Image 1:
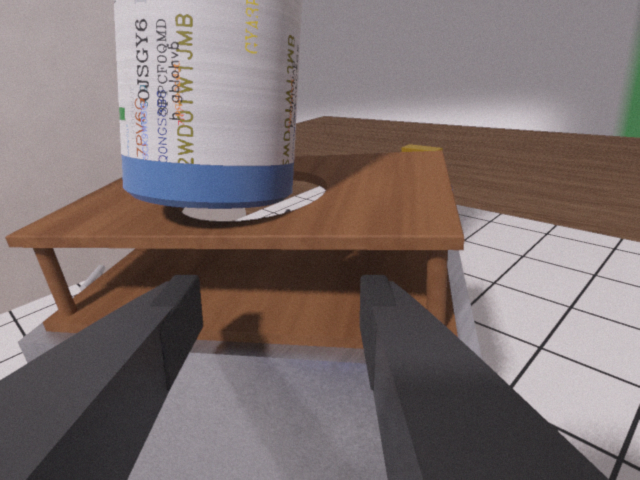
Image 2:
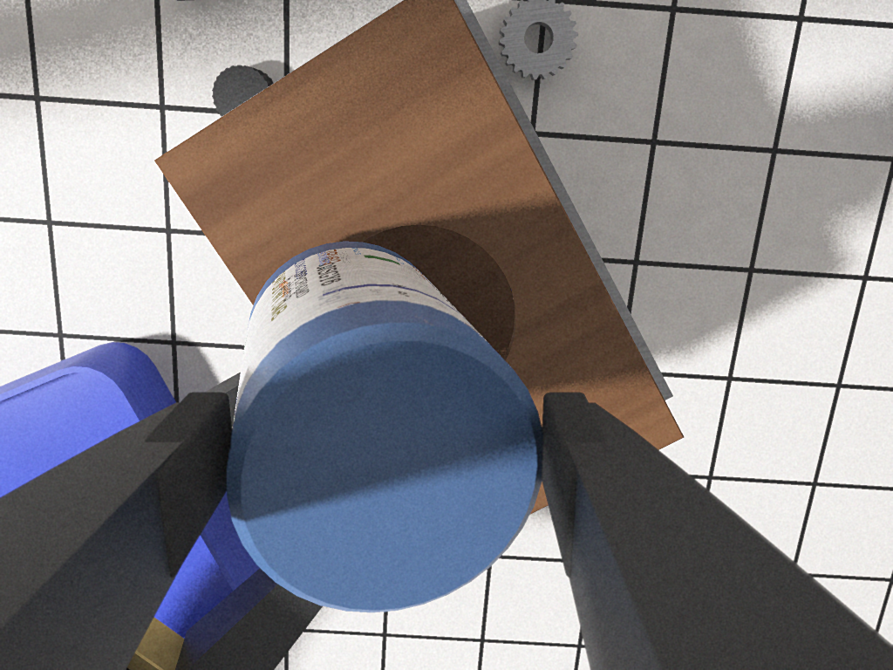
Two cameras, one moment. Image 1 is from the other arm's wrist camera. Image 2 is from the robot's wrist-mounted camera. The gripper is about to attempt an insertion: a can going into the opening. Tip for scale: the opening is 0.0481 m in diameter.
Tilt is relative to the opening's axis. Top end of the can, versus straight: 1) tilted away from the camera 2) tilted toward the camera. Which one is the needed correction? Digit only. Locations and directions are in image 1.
2
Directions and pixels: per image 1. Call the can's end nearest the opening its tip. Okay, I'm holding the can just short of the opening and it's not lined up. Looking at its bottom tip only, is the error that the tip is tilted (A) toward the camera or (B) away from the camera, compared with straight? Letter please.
A
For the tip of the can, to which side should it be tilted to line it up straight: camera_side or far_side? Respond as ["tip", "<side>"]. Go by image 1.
["tip", "far_side"]
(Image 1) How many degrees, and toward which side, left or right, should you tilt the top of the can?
11 degrees, left
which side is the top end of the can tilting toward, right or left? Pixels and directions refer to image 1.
right
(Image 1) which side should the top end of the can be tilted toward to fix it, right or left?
left
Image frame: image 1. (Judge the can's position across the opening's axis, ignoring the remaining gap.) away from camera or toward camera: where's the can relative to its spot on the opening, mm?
toward camera, 11.8 mm
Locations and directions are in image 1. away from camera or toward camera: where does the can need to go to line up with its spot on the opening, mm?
away from camera, 11.8 mm
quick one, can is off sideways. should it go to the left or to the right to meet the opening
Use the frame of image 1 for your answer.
to the right
